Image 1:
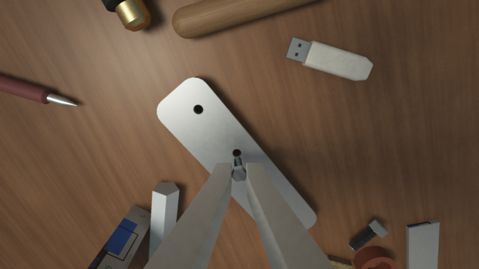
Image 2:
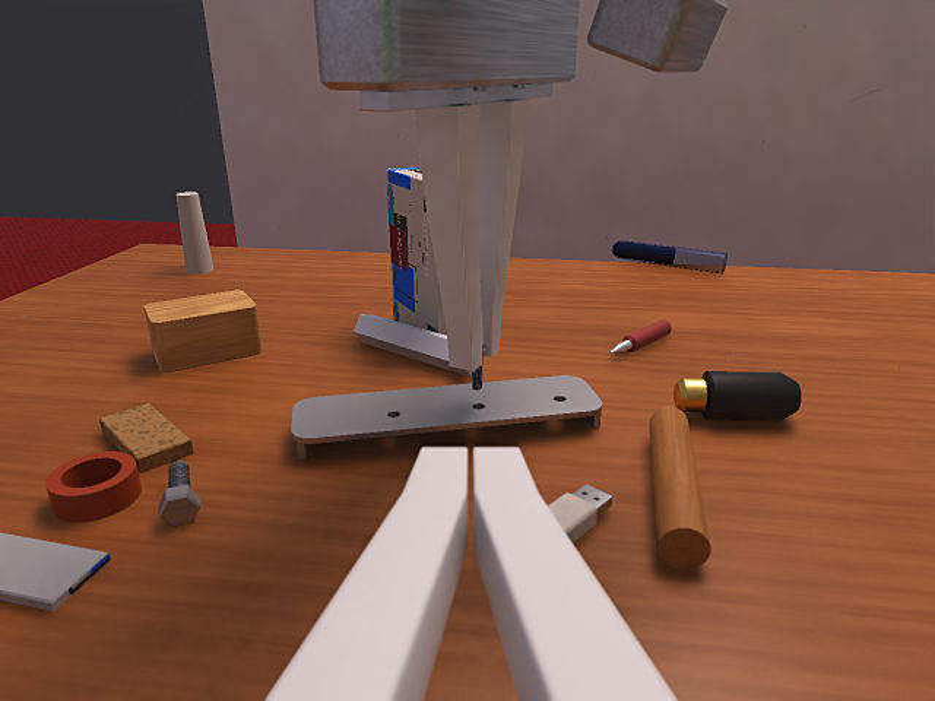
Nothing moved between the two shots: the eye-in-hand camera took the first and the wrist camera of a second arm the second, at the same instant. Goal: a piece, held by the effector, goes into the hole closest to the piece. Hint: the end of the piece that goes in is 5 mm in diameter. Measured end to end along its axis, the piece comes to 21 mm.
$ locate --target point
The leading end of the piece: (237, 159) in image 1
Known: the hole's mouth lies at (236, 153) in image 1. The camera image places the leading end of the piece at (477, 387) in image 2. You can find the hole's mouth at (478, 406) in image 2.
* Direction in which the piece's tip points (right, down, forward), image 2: [0.00, 0.90, 0.45]
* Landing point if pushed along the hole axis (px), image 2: (477, 406)
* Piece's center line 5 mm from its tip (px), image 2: (477, 378)
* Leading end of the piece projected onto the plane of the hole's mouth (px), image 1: (237, 154)
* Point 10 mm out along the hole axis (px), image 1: (236, 159)
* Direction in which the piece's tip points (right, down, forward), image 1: [-0.05, -0.30, 0.95]

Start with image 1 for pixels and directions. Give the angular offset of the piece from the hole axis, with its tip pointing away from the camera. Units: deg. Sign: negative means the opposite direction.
1
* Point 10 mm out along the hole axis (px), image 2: (478, 386)
